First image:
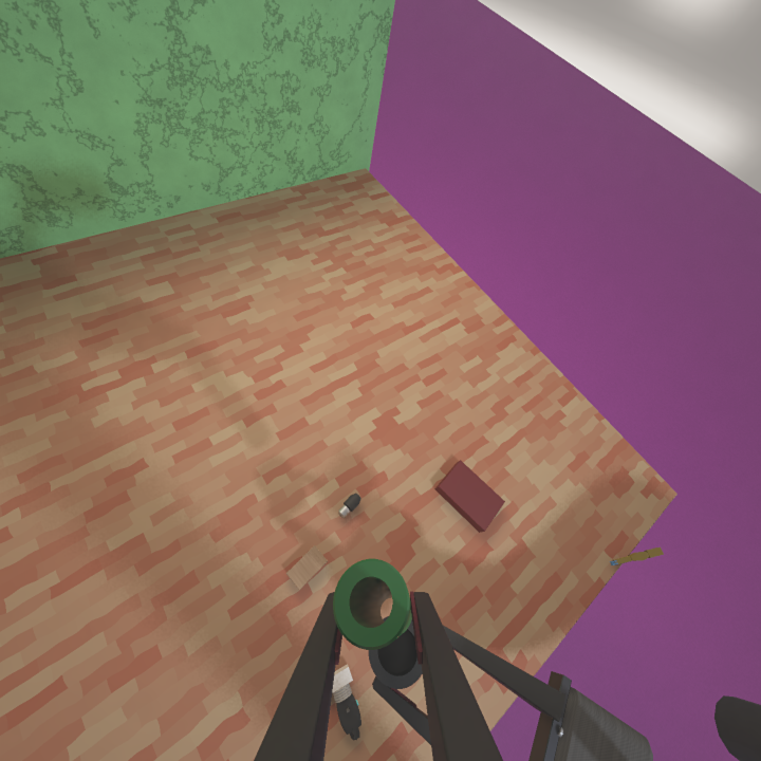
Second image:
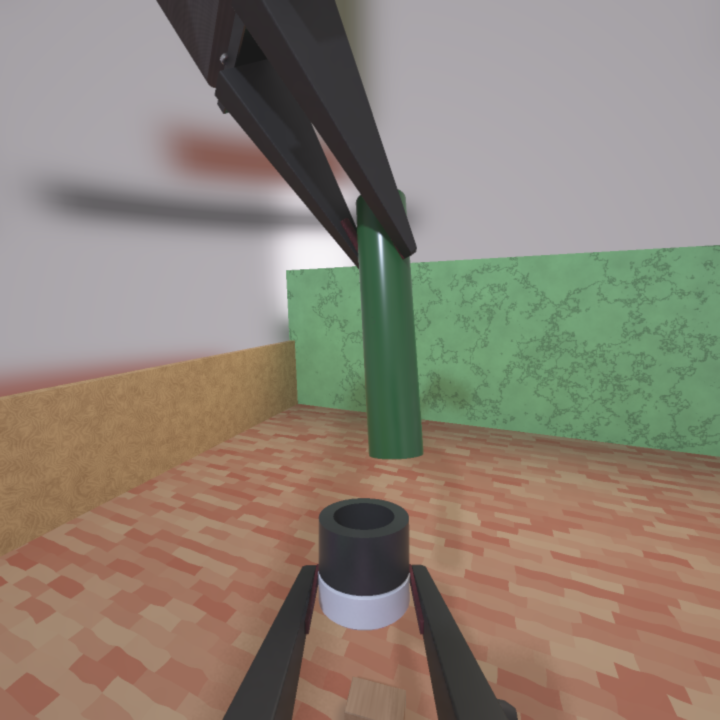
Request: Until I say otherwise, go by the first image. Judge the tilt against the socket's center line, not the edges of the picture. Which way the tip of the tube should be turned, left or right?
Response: It should be turned to the left.

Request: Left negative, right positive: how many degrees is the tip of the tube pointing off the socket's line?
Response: 5°

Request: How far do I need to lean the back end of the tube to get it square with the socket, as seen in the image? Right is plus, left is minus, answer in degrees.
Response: 5°

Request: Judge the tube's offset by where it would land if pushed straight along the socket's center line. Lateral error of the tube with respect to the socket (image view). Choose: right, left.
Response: Left

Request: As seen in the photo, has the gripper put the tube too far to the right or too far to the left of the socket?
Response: It has put it too far to the left.

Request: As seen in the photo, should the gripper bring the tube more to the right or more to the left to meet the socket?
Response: It should bring it more to the right.

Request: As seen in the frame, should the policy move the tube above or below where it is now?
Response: Below

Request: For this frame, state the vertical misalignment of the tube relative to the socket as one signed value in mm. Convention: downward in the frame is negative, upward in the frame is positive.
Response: +20.2 mm
